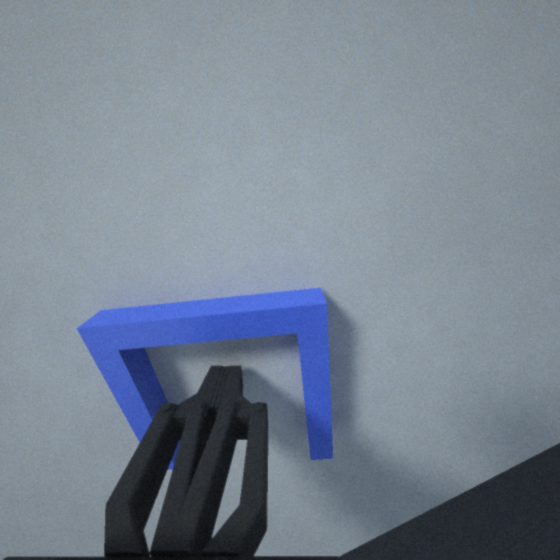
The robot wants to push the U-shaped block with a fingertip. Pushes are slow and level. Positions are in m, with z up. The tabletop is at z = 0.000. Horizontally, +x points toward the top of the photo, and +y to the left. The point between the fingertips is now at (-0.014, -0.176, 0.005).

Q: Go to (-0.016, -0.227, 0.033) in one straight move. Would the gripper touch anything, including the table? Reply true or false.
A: false
